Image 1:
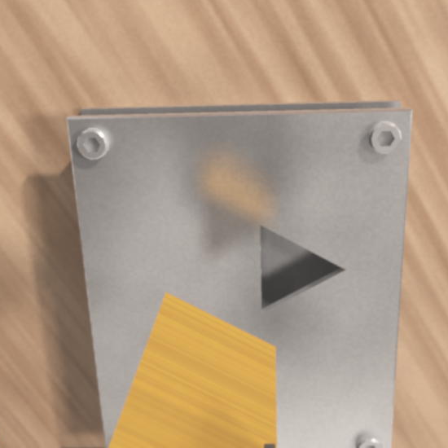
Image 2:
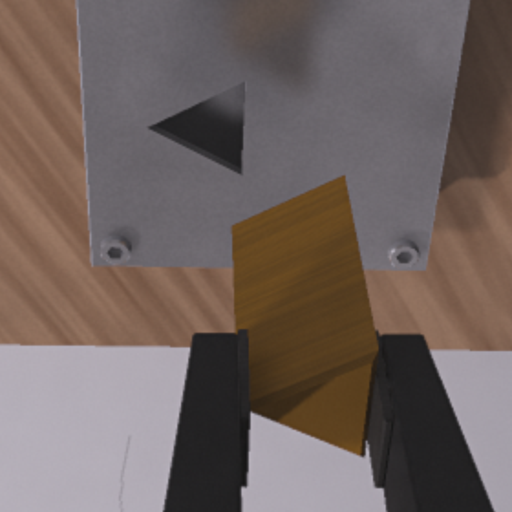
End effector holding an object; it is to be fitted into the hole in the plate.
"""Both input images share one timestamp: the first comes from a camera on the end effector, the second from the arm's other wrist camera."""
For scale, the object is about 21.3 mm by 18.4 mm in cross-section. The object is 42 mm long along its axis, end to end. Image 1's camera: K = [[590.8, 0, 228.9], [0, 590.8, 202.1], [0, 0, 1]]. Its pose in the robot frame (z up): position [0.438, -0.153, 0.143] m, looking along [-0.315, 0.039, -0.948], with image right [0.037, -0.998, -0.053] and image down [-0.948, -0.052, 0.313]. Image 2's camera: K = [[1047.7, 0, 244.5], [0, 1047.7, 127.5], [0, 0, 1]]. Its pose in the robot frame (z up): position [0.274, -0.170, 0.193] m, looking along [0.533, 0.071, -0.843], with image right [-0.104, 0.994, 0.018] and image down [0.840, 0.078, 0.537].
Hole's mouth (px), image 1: (289, 270)
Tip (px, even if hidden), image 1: (205, 344)
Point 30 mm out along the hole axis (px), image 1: (296, 343)
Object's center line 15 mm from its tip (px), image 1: (195, 397)
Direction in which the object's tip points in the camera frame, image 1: [0.07, -0.31, 0.95]
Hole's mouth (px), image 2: (211, 128)
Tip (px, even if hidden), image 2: (303, 222)
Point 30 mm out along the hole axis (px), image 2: (210, 224)
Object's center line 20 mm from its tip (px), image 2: (313, 302)
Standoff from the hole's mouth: 29.7 mm
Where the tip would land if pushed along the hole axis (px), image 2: (293, 128)
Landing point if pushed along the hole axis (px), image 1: (217, 272)

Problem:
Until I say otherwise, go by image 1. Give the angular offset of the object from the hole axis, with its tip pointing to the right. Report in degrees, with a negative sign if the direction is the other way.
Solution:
1

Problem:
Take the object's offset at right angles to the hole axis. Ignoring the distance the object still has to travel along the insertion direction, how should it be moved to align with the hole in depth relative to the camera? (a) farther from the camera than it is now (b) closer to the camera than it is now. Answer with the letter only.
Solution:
b

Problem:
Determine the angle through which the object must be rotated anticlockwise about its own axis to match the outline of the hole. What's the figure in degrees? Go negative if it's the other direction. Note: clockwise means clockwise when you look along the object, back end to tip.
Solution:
0
